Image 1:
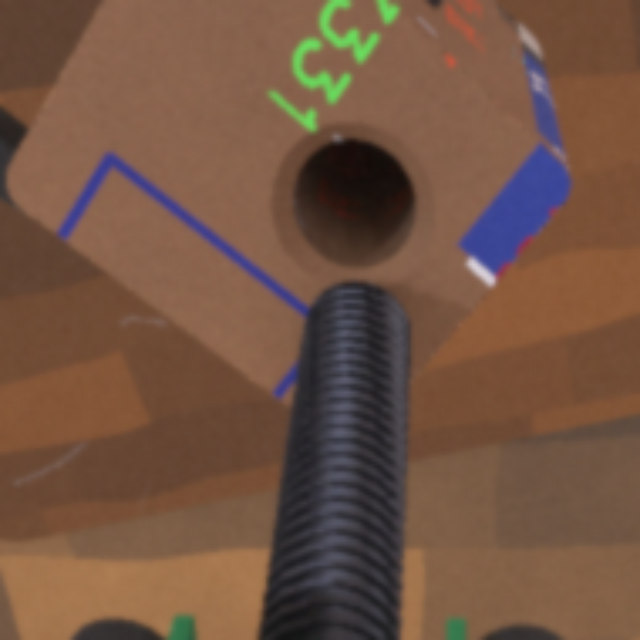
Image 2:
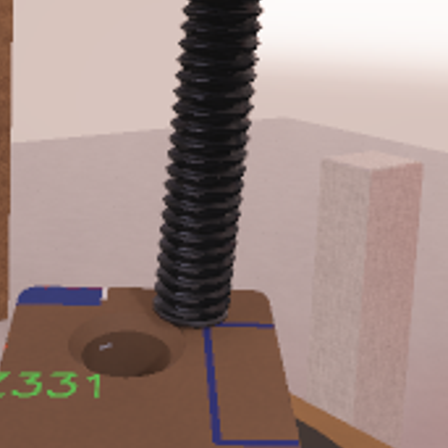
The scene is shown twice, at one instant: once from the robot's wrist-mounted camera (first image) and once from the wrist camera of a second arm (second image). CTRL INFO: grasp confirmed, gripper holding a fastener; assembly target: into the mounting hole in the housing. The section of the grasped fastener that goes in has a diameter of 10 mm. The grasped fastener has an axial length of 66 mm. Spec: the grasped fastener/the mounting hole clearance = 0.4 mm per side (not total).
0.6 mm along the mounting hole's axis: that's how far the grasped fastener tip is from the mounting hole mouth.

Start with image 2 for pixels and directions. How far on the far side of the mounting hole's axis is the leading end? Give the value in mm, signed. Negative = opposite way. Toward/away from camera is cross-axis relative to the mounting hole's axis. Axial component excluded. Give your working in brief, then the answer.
Image 2: leading end at (190, 312), mounting hole at (126, 343)
Image 1: leading end at (358, 329), mounting hole at (353, 211)
Let g be the gap along the axis, d the offset away from image 2's camera, and s the offset to the right in image 2
s ≈ 7.8 mm
In image 2 it looks 3.9 mm out along the axis: 0.85 g + 0.53 d - 0.02 s = 3.9
In image 1 it looks 2.5 mm across the axis (right is positive): 0.9 d - 0.44 s = 2.5
Solving: g = 0.7 mm, d = 6.6 mm
Answer: 6.6

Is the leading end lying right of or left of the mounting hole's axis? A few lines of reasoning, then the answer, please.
Leading end at (190, 312), mounting hole at (126, 343)
Gap along the axis ≈ 0.6 mm
Pushed straight in, it lands at (190, 316)
Its miss has a component of 62.4 px right
Scale that way ≈ 8.04 px/mm
Offset = 62.4 / 8.04 = 7.8 mm
Answer: Right
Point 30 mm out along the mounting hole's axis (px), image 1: (326, 347)
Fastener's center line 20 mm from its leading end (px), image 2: (206, 162)
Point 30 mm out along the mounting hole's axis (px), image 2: (130, 106)
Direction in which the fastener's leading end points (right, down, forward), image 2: [-0.10, 0.96, 0.25]
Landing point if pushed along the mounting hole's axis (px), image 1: (358, 326)

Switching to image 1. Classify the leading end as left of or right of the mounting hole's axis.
Right

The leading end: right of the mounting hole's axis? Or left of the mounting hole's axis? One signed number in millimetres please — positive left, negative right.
-2.2

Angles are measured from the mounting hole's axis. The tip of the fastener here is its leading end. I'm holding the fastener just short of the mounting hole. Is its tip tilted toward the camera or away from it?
Toward the camera.

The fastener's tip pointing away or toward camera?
toward
